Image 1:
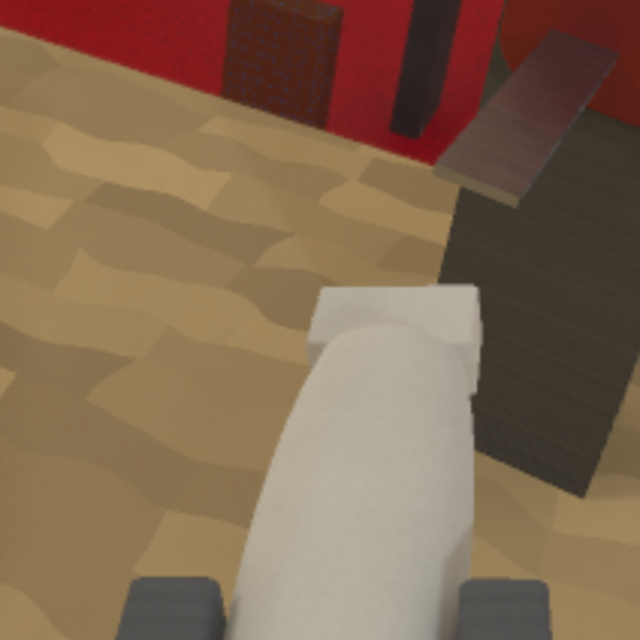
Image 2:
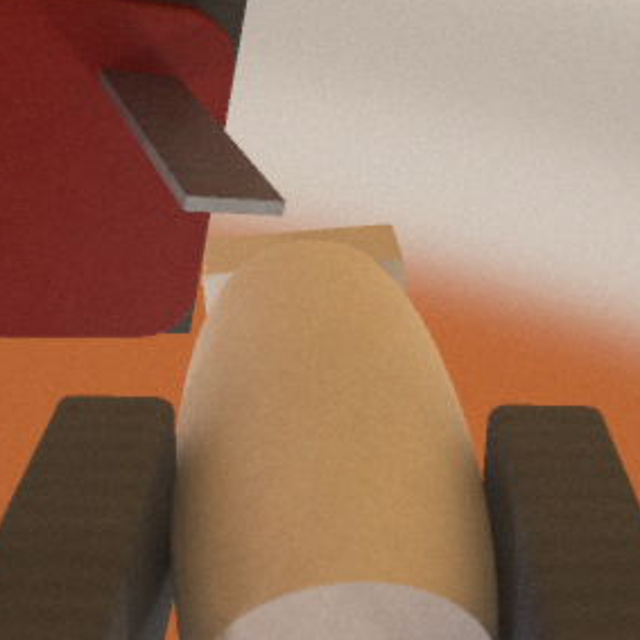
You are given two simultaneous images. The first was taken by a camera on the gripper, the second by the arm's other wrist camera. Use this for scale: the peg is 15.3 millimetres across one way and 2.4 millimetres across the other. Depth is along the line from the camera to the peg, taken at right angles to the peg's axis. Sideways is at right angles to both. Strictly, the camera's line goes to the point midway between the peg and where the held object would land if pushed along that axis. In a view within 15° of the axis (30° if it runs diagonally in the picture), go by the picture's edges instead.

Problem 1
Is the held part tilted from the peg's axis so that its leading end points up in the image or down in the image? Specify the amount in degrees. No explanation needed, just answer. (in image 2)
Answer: 6 deg down
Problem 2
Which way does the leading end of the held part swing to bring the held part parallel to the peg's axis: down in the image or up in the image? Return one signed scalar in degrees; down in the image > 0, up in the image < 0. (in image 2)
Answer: -6
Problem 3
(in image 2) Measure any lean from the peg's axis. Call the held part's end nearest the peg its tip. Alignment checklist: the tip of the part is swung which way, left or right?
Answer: right
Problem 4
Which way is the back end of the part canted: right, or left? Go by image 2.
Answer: It's canted left.
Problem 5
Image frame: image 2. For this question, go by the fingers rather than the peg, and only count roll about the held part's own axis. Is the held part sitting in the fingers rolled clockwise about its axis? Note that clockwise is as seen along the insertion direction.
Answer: No
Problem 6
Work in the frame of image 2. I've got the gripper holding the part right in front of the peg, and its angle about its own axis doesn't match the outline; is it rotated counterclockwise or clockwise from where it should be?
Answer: It's rotated 15° counterclockwise from where it should be.
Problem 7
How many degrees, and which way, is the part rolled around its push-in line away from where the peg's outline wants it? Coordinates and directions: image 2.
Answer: 15° counterclockwise.
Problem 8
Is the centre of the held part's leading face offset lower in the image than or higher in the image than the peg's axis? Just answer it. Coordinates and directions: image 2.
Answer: Higher
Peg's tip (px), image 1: (474, 185)
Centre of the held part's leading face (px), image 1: (402, 310)
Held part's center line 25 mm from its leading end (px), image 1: (378, 444)
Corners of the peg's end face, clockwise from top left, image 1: (434, 163), (518, 196), (515, 208), (432, 174)
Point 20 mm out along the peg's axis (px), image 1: (426, 248)
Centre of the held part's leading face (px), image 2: (302, 267)
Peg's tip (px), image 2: (236, 206)
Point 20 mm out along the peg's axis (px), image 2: (280, 264)
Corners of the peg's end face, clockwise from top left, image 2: (186, 195), (286, 201), (283, 216), (184, 211)
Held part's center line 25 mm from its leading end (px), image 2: (312, 358)
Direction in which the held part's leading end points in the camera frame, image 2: [-0.10, -0.39, 0.92]
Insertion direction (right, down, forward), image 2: [-0.39, -0.44, 0.81]
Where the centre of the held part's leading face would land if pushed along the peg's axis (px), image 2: (231, 178)
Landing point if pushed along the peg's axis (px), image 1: (477, 209)
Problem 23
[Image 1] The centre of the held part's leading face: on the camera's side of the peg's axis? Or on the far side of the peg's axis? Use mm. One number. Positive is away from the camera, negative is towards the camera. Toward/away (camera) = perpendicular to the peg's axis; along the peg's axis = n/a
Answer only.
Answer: 3.6
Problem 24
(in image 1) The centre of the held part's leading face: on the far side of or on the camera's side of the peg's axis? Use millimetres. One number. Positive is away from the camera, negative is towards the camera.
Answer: 3.6
